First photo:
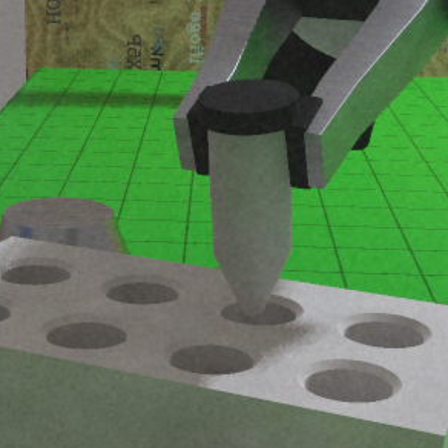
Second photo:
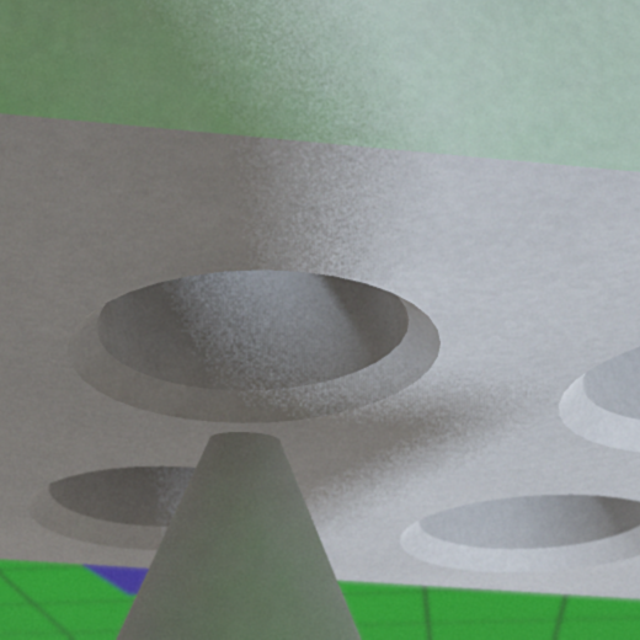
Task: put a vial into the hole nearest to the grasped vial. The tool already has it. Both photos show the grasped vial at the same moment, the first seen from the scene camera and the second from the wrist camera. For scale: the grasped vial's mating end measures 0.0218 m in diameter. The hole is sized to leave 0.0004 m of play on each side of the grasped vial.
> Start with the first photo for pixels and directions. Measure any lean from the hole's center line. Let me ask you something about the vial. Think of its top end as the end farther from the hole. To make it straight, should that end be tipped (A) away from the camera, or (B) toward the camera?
A
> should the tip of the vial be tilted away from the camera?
no
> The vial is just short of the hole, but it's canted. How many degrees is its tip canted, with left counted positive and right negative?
-4°
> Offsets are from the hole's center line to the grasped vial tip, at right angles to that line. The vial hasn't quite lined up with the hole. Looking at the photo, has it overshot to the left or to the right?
It has overshot to the left.
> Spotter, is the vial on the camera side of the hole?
Yes
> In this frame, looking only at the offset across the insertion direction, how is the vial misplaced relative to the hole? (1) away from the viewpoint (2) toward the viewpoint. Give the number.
2
